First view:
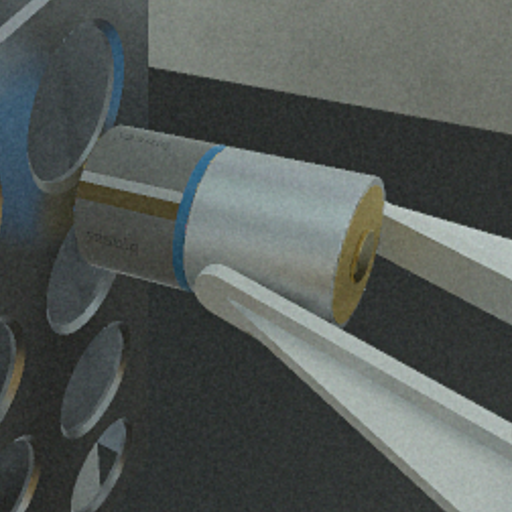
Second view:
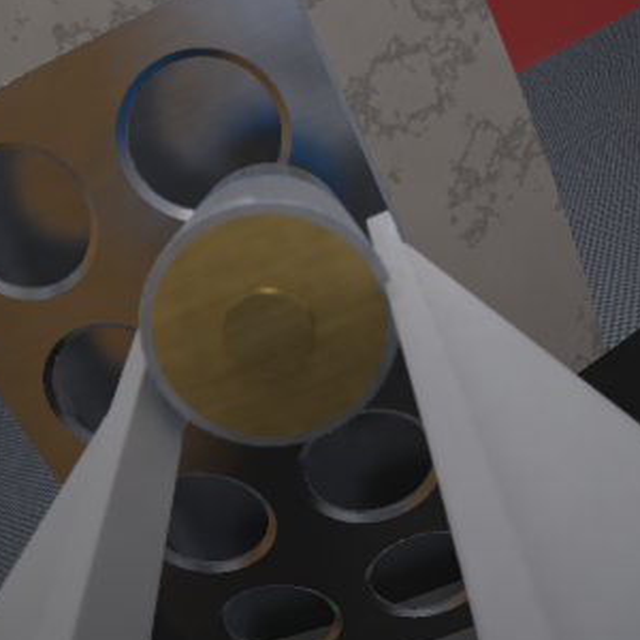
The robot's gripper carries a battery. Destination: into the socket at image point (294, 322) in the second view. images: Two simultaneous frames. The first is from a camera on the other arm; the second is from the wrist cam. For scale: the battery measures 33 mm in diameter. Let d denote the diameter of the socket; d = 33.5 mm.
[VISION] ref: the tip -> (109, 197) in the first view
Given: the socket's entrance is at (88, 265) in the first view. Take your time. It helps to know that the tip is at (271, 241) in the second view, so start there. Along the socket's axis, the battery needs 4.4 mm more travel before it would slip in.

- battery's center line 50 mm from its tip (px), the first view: (310, 244)
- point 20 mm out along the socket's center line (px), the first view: (156, 295)
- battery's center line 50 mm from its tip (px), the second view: (269, 306)
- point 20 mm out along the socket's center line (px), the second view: (297, 365)
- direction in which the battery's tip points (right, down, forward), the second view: [0.00, -0.05, 1.00]
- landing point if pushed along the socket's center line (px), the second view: (271, 234)
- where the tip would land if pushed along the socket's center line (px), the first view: (93, 190)
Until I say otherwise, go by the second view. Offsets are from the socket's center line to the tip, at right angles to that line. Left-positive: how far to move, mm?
-5 mm
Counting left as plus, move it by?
-5 mm
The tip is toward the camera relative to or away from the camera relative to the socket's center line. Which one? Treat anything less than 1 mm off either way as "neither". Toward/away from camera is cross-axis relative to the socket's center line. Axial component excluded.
toward
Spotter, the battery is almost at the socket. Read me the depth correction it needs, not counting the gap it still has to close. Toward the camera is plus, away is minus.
-21 mm
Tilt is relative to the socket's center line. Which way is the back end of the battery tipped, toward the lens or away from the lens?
Toward the lens
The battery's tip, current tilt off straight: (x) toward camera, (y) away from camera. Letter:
y
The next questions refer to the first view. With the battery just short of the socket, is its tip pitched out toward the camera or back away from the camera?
Back away from the camera
